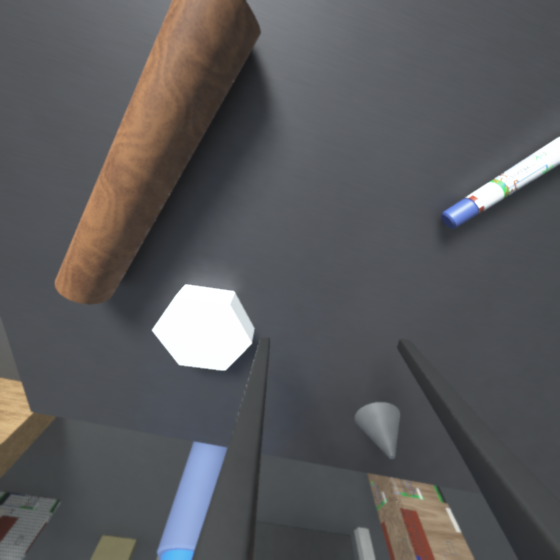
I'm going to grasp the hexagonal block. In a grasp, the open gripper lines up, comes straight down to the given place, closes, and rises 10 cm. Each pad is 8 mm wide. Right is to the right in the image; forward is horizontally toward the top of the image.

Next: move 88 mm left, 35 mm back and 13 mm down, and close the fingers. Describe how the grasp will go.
The fingers miss it, and close on air.

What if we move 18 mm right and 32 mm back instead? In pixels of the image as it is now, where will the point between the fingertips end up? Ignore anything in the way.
[356, 380]

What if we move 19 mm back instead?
[330, 365]
